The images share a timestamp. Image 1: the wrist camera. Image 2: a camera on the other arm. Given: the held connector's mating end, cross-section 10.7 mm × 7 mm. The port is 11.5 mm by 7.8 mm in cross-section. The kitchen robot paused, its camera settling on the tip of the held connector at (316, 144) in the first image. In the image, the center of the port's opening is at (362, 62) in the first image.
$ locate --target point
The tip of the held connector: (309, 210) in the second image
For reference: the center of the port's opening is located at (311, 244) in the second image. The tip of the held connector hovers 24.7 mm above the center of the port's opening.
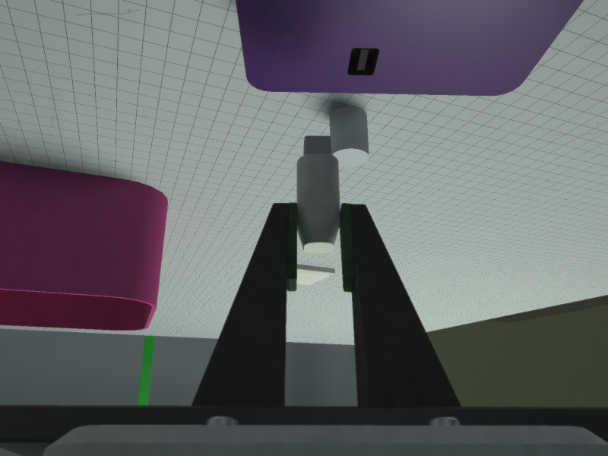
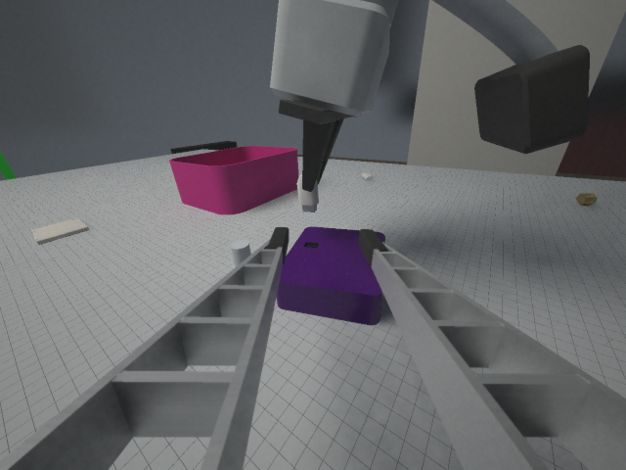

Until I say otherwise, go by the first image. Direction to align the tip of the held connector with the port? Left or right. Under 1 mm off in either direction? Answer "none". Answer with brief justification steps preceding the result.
Tip at (316, 144), port at (362, 62)
Gap along the axis ≈ 24.7 mm
Pushed straight in, it lands at (316, 70)
Its miss has a component of 46.9 px left
Scale that way ≈ 3.48 px/mm
Offset = 46.9 / 3.48 = 13.5 mm
Answer: Right

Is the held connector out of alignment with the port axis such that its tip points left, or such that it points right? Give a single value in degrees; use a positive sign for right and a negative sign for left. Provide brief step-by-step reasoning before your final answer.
Tip at (316, 144)
20 mm back along its center line: (318, 213)
If it were straight, that would be at (317, 212)
The difference has a component of 0.6 px right
At about 3.83 px/mm, that's 0.6 / 3.83 = 0.2 mm
Its rear end leans asin(0.2 / 20) = 1° that way, so its tip points left
Answer: -1

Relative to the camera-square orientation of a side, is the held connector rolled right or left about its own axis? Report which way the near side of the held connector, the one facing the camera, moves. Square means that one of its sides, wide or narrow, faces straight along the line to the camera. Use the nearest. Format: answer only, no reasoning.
Right

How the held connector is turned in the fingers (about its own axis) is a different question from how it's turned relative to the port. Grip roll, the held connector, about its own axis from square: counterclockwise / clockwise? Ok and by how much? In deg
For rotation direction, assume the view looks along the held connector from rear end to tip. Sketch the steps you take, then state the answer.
Across its tip, its midline runs from (303, 144) to (329, 144)
Square in the fingers, that would run from (303, 144) to (329, 144)
So it's rolled about 0°
Answer: 0 degrees

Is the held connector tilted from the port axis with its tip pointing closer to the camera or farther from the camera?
Closer

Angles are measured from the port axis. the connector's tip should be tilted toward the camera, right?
no

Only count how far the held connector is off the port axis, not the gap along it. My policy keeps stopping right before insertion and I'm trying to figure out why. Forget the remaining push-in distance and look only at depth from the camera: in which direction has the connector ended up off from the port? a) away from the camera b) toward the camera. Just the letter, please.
a

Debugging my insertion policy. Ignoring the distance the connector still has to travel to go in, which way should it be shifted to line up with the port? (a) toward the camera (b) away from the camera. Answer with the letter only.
a

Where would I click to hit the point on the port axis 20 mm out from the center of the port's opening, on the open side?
(365, 122)

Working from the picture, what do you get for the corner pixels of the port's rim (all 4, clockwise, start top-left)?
(351, 47), (380, 48), (373, 75), (346, 75)

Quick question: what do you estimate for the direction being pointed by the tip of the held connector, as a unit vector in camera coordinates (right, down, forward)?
[-0.01, -0.95, 0.30]

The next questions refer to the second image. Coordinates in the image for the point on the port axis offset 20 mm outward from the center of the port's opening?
(310, 222)

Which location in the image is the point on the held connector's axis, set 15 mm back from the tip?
(308, 193)

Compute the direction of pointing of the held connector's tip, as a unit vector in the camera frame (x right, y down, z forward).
[0.09, 0.88, 0.46]

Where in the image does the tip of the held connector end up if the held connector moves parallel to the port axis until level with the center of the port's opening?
(311, 237)
